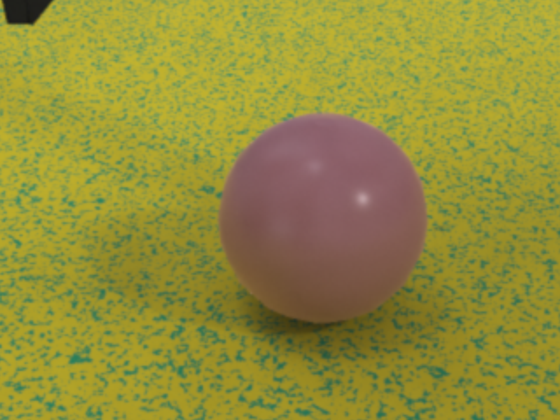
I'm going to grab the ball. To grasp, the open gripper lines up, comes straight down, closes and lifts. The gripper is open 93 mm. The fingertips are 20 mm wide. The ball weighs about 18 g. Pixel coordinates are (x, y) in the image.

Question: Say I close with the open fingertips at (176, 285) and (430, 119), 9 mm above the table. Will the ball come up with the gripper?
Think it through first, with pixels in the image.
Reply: Way in: clear.
The fingers overlap it by 28 mm from their tips.
They only catch its edge, so the first finger pushes it aside.
Answer: No.
